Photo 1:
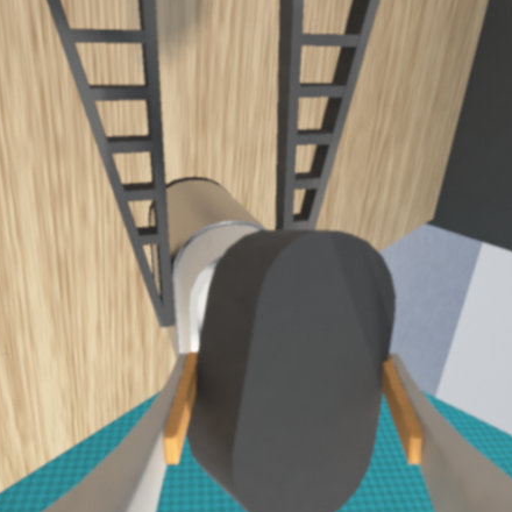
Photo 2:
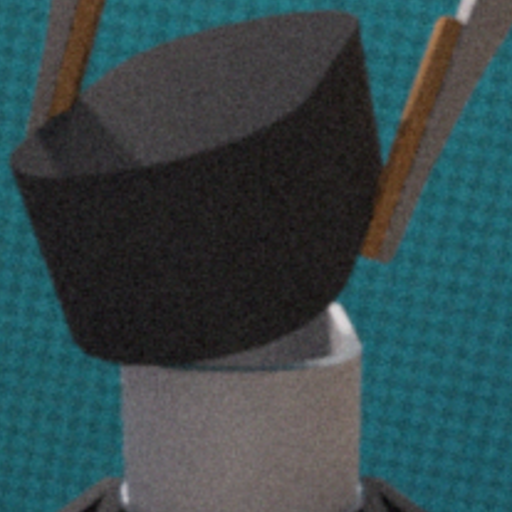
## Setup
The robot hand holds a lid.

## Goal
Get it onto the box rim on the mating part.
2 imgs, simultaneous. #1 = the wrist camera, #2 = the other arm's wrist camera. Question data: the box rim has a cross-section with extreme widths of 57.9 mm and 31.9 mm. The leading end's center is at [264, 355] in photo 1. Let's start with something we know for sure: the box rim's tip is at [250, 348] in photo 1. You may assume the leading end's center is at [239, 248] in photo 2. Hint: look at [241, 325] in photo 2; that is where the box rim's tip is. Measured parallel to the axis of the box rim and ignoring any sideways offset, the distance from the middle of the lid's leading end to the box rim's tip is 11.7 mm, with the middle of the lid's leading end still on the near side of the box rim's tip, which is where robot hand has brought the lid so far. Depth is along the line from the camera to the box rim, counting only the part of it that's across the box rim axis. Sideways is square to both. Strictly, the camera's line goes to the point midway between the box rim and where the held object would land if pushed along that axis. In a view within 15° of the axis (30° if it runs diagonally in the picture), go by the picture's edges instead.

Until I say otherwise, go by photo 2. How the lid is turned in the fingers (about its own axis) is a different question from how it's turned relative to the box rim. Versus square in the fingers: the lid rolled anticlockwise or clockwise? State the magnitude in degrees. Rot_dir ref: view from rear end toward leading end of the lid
11° clockwise

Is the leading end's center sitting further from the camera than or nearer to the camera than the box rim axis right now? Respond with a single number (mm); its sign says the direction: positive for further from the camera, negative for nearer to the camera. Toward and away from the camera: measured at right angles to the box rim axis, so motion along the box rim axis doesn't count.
-4.5

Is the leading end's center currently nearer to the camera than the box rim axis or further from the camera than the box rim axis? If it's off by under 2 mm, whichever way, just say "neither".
Nearer

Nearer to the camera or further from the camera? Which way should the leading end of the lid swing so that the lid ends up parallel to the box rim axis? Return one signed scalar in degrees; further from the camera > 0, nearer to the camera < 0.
-16

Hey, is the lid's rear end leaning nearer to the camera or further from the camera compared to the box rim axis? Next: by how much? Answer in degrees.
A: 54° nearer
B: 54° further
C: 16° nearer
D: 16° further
C

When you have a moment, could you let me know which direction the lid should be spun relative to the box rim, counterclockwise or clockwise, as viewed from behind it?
Counterclockwise

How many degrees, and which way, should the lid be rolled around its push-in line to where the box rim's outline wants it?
18° counterclockwise.

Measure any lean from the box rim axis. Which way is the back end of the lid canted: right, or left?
It's canted left.

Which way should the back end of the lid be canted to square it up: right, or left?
It should be canted right.
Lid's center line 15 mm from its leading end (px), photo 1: [298, 369]
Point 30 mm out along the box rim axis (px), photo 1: [289, 414]
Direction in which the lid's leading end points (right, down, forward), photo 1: [-0.52, -0.06, 0.85]
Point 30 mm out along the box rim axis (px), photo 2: [240, 112]
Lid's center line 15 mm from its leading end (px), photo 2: [213, 145]
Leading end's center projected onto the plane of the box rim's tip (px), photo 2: [240, 331]
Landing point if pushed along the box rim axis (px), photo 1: [250, 333]

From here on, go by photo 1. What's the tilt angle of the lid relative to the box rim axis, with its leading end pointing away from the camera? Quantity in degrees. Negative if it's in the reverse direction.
8

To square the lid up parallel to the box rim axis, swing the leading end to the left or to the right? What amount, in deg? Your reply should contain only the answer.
19° right

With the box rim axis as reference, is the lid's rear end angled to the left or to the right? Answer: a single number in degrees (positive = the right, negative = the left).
19
